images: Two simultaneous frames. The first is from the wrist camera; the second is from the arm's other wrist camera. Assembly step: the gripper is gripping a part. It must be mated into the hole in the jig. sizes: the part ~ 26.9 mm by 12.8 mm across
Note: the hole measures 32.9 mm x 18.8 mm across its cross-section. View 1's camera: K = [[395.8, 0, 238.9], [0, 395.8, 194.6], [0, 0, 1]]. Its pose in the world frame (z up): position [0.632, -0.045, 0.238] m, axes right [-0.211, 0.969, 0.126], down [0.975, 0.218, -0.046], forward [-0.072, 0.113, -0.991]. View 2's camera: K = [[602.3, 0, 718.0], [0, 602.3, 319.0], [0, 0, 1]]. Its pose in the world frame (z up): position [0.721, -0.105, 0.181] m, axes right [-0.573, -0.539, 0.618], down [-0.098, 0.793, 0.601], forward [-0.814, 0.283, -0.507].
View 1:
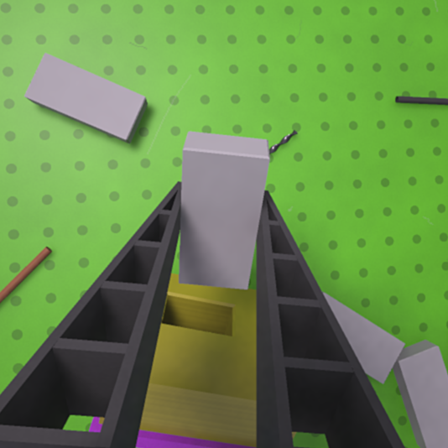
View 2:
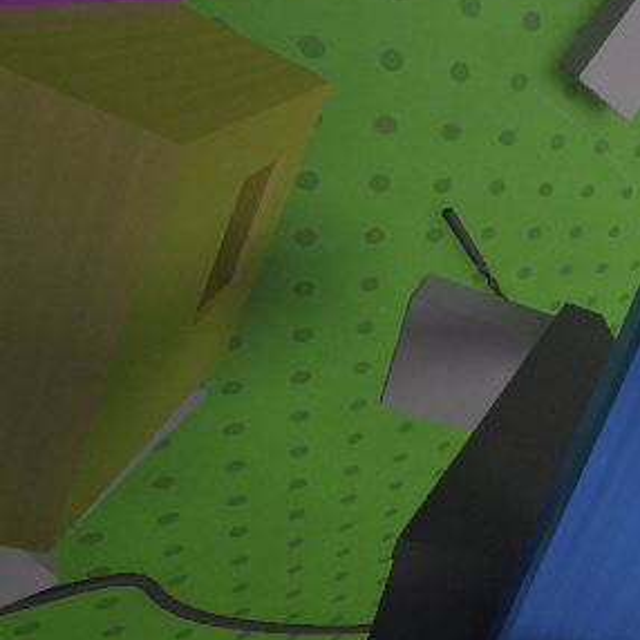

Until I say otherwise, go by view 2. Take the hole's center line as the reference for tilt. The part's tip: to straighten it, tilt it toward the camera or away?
Toward, by 10°.
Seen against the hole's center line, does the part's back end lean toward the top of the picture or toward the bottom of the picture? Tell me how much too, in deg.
3 deg up
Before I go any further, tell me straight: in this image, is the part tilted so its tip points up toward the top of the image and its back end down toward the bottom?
No
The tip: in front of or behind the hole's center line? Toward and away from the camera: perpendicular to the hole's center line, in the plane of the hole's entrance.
in front
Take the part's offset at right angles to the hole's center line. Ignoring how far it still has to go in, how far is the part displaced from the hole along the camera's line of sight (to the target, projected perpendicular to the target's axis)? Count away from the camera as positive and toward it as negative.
-12.5 mm
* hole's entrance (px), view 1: (199, 313)
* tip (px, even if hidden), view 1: (214, 275)
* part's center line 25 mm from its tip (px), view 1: (219, 227)
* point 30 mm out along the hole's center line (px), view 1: (213, 263)
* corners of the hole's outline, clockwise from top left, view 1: (168, 293), (233, 305), (232, 334), (161, 321)
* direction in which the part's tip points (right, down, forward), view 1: [-0.11, 0.82, 0.56]
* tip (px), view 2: (403, 338)
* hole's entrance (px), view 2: (240, 238)
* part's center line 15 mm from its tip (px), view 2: (475, 360)
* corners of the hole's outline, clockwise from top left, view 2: (245, 182), (283, 158), (235, 284), (194, 323)
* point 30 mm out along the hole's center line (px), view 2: (392, 297)
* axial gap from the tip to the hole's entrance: 35.4 mm
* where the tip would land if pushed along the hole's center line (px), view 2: (205, 266)
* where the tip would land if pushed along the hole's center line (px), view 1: (196, 337)
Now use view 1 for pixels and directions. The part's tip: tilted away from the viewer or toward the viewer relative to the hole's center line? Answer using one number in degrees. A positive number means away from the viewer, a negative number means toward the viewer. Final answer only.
8
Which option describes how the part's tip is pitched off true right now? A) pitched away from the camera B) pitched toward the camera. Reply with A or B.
A
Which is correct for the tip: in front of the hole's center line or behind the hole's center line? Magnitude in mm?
14.5 mm in front
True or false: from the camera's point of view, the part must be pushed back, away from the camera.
True
